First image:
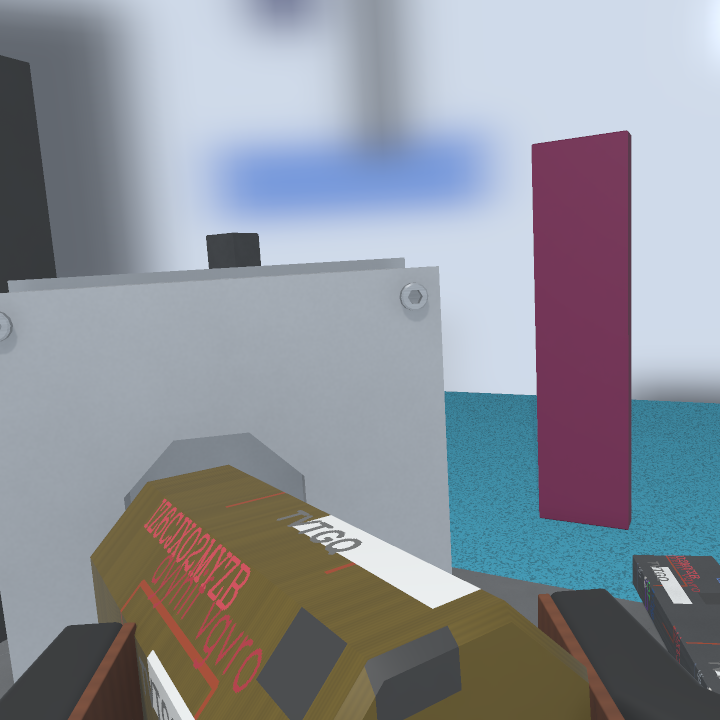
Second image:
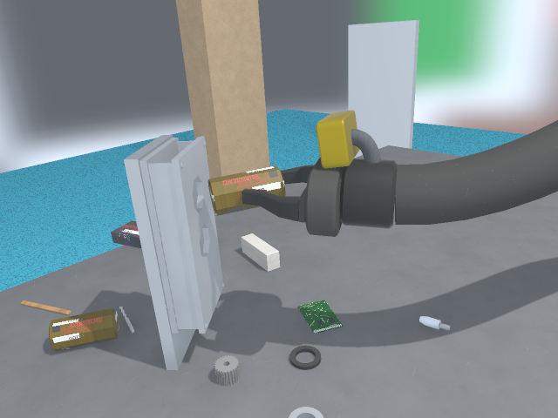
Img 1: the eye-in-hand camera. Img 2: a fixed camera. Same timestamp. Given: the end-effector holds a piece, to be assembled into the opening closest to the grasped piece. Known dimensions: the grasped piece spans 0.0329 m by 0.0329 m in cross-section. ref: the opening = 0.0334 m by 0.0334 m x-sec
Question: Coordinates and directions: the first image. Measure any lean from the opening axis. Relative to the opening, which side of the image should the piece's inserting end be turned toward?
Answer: Right
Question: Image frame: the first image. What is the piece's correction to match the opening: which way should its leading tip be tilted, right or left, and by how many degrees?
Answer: Right, 20 degrees
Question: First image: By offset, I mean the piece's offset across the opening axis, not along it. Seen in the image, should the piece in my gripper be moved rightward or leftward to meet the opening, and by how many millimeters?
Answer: Rightward, 3.2 mm
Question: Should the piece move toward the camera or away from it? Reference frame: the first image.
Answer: toward
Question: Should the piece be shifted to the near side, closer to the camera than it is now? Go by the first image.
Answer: Yes
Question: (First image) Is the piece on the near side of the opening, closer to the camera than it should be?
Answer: No
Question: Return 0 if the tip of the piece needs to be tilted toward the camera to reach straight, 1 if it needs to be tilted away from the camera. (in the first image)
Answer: 0
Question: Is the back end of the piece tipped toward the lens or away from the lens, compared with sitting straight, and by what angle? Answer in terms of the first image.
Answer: Toward the lens, 7°
